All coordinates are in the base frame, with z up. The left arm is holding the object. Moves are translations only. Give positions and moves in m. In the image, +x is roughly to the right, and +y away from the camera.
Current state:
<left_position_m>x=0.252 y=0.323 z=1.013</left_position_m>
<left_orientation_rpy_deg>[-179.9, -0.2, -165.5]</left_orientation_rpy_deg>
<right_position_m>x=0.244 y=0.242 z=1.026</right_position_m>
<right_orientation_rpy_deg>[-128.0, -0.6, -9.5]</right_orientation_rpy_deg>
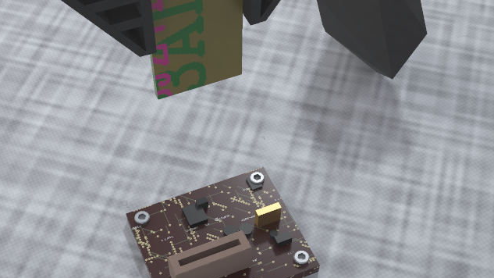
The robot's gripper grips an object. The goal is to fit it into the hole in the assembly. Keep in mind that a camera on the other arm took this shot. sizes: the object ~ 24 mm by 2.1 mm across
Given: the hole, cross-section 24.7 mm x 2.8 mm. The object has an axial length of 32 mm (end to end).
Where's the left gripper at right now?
x=0.252 y=0.323 z=1.013

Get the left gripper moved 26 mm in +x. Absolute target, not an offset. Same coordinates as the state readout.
x=0.278 y=0.323 z=1.013

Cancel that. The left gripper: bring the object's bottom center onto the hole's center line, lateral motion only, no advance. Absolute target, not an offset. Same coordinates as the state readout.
x=0.252 y=0.323 z=1.013
